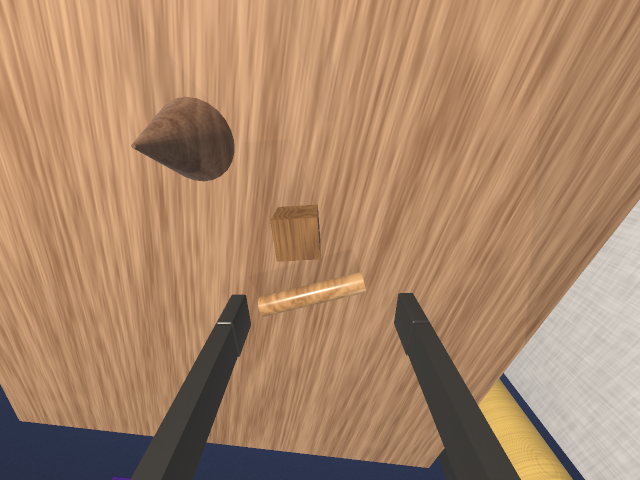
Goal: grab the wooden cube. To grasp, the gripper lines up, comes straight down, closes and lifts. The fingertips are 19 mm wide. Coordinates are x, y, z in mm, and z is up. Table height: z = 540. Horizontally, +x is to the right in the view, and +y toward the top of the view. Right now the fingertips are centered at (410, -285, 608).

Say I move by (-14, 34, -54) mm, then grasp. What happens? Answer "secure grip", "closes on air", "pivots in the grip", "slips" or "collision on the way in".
secure grip
